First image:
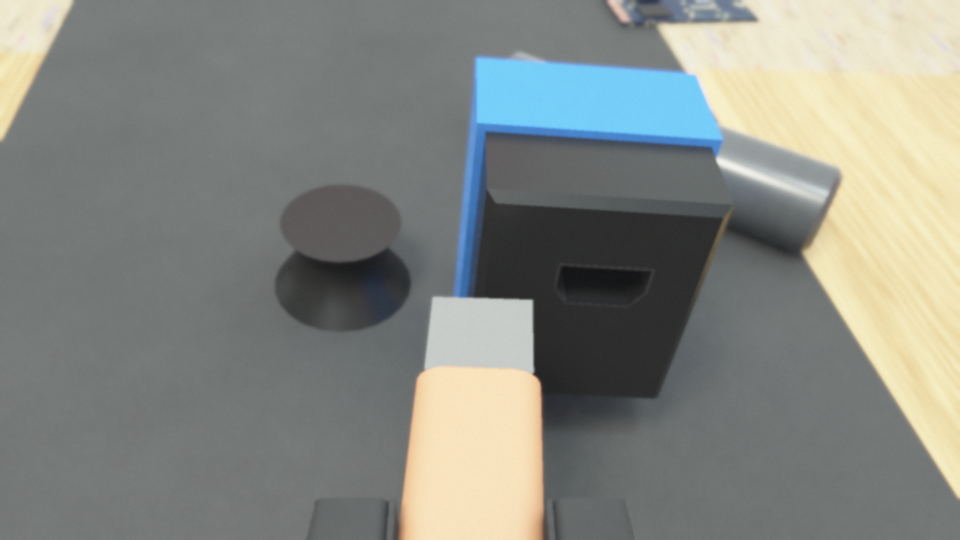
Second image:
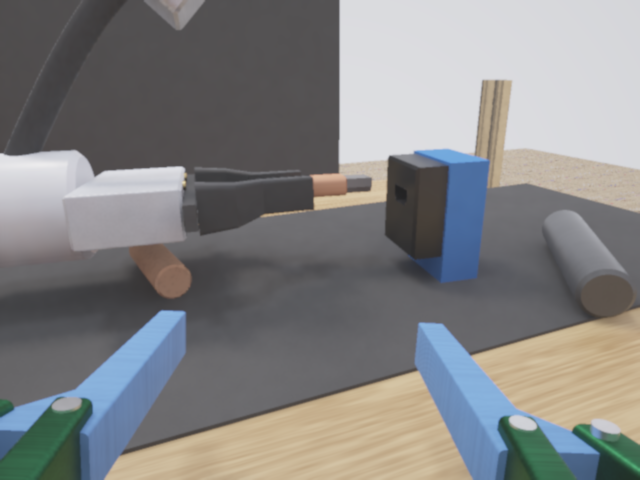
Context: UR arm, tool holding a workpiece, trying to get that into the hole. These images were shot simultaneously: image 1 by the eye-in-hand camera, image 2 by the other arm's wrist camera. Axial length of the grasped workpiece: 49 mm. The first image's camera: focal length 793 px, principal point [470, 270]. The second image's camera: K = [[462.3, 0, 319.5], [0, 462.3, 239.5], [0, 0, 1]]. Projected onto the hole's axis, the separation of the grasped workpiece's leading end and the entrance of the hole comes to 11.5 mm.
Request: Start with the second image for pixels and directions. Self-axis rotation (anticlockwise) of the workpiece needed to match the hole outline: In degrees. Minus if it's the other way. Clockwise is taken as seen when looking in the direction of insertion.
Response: -5
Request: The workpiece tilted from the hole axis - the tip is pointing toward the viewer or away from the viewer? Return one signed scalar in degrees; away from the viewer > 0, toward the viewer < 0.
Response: -3
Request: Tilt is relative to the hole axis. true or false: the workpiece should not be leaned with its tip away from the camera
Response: false
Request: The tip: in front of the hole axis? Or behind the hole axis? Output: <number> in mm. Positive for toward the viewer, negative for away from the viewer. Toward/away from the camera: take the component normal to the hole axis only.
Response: -20.0
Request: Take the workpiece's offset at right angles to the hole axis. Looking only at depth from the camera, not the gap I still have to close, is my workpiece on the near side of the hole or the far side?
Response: It's on the far side.
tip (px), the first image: [482, 316]
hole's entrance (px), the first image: [601, 286]
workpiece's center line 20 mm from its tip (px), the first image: [477, 417]
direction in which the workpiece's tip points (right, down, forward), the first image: [0.05, -0.68, 0.73]
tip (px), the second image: [367, 182]
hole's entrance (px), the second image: [400, 194]
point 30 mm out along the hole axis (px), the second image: [349, 199]
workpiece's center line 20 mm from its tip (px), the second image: [335, 184]
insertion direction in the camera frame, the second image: [0.97, -0.10, 0.24]
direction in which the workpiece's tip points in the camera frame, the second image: [0.98, -0.08, 0.20]
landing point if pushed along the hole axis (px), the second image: [386, 181]
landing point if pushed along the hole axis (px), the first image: [481, 267]
